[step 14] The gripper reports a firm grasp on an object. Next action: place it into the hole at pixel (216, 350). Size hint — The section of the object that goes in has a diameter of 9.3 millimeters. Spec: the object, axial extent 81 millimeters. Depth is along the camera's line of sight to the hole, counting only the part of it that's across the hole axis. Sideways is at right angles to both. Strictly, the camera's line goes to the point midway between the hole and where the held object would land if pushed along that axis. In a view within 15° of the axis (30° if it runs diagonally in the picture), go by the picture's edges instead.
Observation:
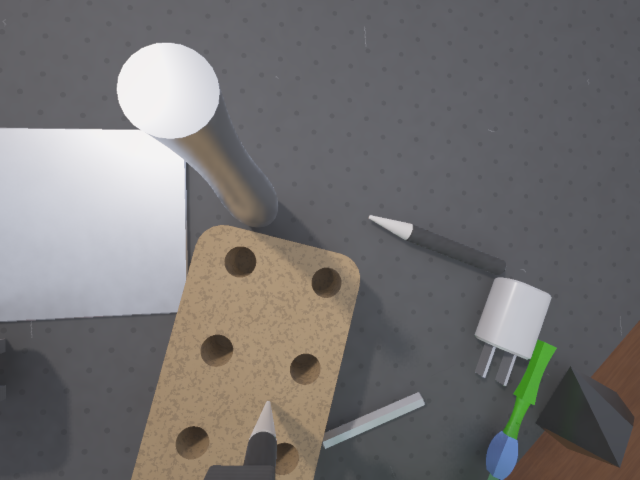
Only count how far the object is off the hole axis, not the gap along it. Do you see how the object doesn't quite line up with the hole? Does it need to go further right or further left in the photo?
It needs to go further left.
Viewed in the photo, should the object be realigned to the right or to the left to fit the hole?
Left
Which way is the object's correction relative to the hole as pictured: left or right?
Left
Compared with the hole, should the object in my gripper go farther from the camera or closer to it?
It should go closer to the camera.
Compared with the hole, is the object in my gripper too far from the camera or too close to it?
It's too far from the camera.
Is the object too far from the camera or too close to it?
Too far from the camera, by 12 mm.
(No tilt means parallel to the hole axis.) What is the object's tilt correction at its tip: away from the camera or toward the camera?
The tip needs 2° away from the camera.
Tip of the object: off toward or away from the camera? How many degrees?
Toward, 2°
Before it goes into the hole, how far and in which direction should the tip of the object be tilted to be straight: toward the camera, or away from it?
2° away from the camera
